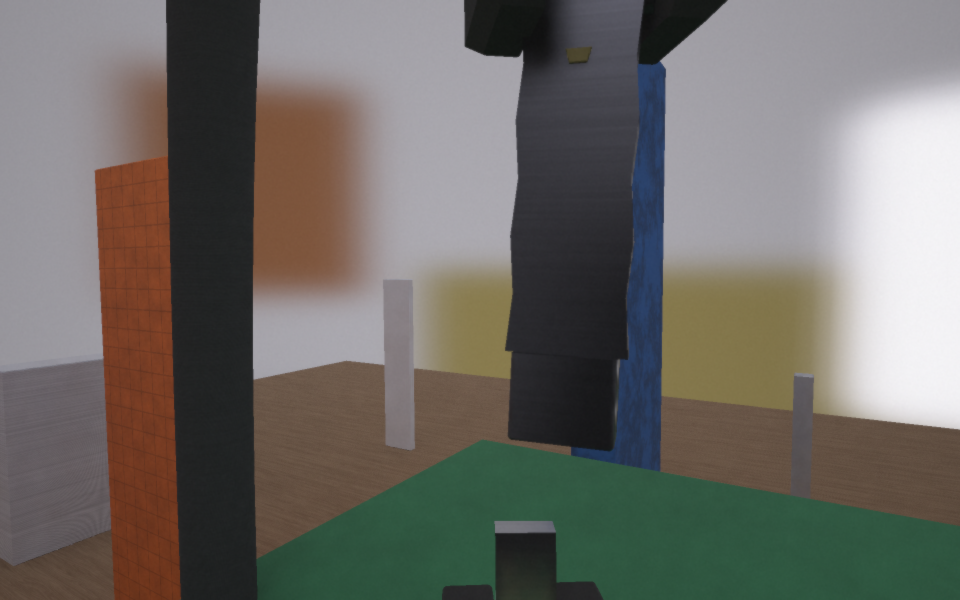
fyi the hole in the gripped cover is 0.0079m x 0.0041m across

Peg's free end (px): (524, 526)
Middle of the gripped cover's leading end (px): (563, 437)
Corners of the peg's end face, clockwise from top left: (494, 521), (552, 520), (556, 532), (495, 532)
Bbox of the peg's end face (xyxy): [494, 520, 556, 532]
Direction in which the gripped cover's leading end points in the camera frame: [-0.05, 1.00, 0.00]
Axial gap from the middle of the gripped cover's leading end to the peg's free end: 11.9 mm
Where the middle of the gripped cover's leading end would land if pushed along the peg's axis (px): (564, 540)
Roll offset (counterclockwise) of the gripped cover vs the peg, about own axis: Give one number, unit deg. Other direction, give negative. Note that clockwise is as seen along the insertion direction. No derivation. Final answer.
-16
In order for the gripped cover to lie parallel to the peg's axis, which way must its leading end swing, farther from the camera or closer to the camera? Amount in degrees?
1° farther
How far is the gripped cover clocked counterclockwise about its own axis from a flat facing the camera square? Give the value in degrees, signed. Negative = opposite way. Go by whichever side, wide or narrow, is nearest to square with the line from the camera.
-7
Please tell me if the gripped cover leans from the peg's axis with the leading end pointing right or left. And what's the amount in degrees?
3° left
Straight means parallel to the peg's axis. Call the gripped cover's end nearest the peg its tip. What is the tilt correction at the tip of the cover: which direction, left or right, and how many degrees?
Right, 3°
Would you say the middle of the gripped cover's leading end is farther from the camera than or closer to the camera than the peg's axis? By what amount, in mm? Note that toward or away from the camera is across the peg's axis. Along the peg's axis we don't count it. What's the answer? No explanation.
3.4 mm closer
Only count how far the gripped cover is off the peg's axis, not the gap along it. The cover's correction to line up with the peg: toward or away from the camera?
Away
